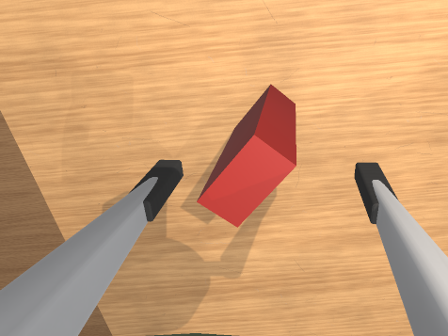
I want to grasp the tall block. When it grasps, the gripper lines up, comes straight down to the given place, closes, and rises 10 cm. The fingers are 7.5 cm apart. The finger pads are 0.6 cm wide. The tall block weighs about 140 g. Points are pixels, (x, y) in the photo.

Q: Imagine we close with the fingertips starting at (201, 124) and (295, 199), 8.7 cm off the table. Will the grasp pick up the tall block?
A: Yes
